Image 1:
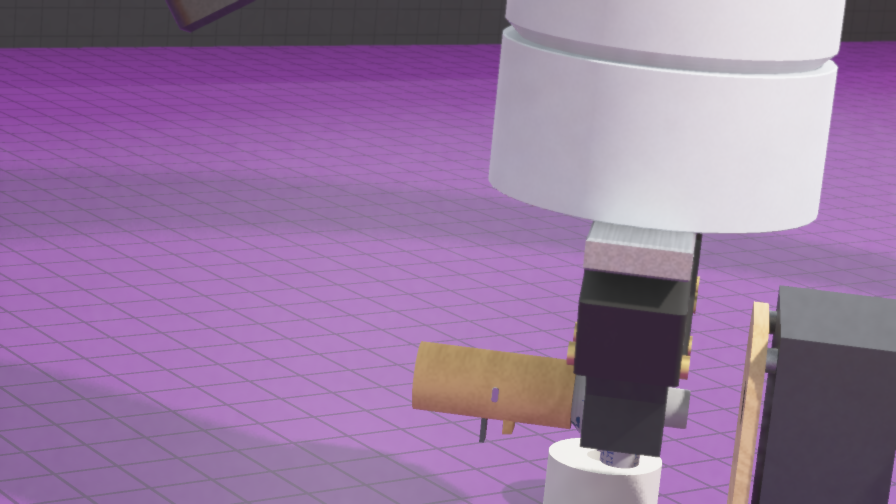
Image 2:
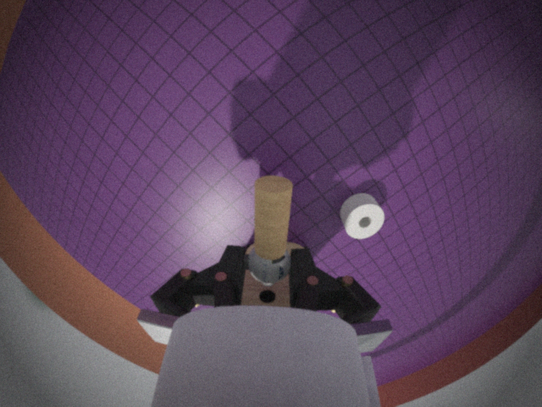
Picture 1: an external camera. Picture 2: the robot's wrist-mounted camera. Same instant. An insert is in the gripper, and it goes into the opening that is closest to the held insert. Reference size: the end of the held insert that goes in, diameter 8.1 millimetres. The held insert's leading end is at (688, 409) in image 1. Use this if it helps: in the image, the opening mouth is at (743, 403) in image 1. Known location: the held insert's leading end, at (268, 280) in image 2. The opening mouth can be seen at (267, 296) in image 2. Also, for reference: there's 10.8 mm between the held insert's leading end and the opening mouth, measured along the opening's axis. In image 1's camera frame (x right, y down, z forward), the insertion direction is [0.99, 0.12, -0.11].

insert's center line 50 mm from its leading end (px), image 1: (447, 378)
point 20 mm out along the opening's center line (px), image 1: (645, 390)
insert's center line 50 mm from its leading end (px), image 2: (272, 198)
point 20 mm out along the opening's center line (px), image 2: (268, 273)
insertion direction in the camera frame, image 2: [-0.04, 0.85, 0.52]
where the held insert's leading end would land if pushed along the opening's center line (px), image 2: (267, 292)
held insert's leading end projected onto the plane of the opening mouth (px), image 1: (741, 416)
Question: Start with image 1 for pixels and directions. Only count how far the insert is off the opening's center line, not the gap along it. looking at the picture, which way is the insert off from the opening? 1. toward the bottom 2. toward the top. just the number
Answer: 1
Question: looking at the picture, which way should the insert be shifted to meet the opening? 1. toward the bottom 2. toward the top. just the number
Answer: 2
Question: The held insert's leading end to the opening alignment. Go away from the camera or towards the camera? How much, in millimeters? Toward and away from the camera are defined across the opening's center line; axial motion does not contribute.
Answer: towards, 0.9 mm
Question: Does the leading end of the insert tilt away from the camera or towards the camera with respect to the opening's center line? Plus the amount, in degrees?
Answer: 0°
